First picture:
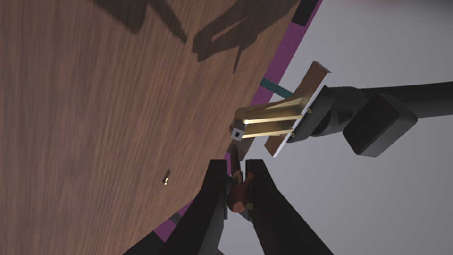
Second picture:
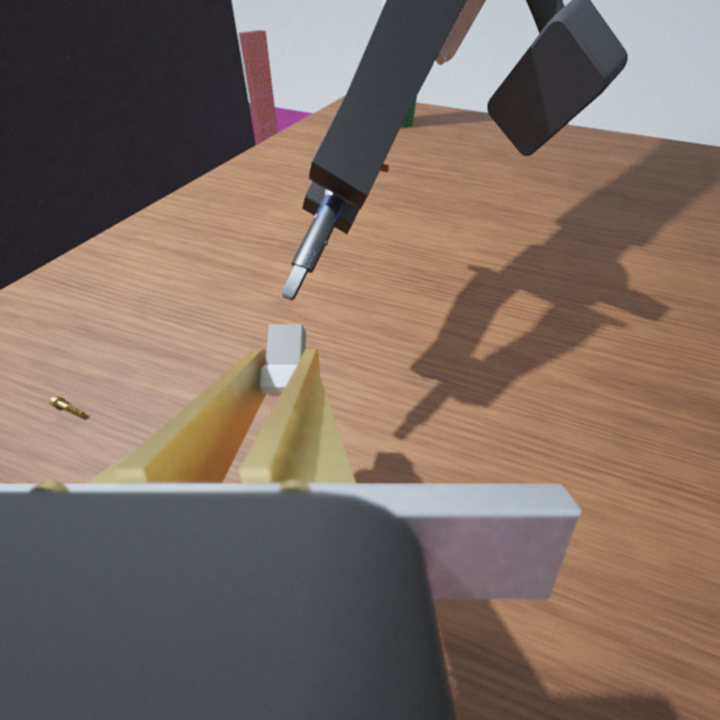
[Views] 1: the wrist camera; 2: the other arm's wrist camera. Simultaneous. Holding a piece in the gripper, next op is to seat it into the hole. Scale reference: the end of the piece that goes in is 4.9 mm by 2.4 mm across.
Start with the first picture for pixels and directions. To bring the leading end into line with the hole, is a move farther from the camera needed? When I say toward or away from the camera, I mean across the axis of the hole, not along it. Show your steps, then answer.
The first picture: leading end at x=233, y=145, hole at x=237, y=134
The second picture: leading end at x=287, y=298, hole at x=288, y=329
Let g be the gap along the axis, d the offset away from the first picture's camera, and s the offset to the right in the first picture
s ≈ -0.7 mm
In the first picture it looks 9.3 mm out along the axis: 0.66 g + 0.75 d = 9.3
In the second picture it looks 11.5 mm out along the axis: 0.94 g - 0.03 d + 0.34 s = 11.5
Solving: g = 12.5 mm, d = 1.4 mm
Final answer: no
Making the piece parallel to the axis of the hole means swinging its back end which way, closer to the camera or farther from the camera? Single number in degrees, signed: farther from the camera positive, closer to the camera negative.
22
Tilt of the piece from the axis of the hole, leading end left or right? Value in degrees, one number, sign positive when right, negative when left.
-7
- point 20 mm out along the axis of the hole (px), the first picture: x=233, y=151
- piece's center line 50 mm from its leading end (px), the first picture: x=236, y=180
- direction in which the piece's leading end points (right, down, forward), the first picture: [0.00, -0.32, 0.95]
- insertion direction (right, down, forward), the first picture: [0.18, -0.62, 0.76]
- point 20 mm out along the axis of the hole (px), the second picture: x=291, y=280
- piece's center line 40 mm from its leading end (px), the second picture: x=329, y=211
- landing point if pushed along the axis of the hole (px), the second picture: x=285, y=329
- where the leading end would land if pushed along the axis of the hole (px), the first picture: x=236, y=135
